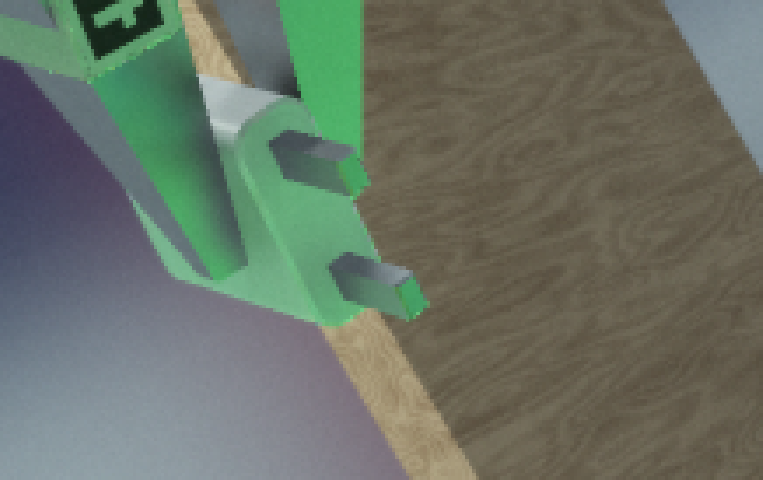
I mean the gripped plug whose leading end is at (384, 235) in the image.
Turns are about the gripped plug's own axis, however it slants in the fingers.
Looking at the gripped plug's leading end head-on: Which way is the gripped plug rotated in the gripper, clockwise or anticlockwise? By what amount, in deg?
anticlockwise, 5°
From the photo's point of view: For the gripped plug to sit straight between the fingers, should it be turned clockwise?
yes
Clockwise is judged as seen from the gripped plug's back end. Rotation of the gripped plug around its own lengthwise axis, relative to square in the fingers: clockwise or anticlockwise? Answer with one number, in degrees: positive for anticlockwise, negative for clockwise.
-5
